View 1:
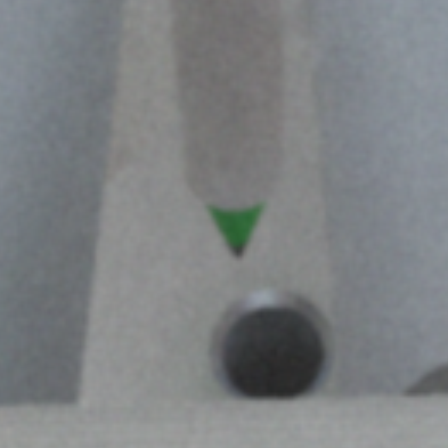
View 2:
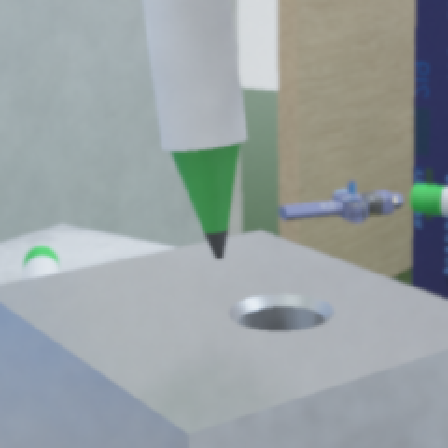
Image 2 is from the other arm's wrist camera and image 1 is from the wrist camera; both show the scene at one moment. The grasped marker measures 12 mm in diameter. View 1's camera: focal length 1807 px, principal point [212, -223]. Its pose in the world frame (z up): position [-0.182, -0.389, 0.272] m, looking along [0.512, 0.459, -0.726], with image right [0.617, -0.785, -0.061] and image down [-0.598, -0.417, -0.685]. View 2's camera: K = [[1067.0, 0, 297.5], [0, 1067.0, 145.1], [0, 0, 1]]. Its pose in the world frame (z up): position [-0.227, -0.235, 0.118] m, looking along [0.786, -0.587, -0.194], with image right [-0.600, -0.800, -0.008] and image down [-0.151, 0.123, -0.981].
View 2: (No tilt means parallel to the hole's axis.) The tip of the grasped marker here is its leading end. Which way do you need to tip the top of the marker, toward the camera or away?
toward
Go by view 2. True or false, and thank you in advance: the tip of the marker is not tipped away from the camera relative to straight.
True
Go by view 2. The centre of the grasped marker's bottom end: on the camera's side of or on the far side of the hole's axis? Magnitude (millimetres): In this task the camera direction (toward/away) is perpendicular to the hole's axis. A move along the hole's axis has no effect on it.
Camera's side, 1.1 mm
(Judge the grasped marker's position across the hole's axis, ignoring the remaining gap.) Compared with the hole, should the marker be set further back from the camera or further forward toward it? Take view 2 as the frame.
Further back
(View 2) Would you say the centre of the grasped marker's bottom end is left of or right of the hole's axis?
Left
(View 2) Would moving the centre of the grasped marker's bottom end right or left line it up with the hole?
Right
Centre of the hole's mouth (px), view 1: [272, 348]
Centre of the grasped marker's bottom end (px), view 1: [237, 253]
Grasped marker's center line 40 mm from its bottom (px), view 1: [227, 33]
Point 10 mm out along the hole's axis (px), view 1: [269, 309]
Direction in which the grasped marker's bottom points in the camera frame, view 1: [0.04, 0.76, 0.64]
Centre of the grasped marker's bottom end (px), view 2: [219, 258]
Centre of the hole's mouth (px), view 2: [281, 311]
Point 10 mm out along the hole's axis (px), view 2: [280, 246]
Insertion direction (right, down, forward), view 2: [0.01, 0.98, 0.19]
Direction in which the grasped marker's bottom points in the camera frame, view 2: [0.11, 0.98, 0.14]
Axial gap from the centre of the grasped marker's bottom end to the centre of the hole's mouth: 8.7 mm
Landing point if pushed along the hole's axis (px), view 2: [220, 315]
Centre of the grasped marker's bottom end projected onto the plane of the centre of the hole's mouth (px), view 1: [241, 287]
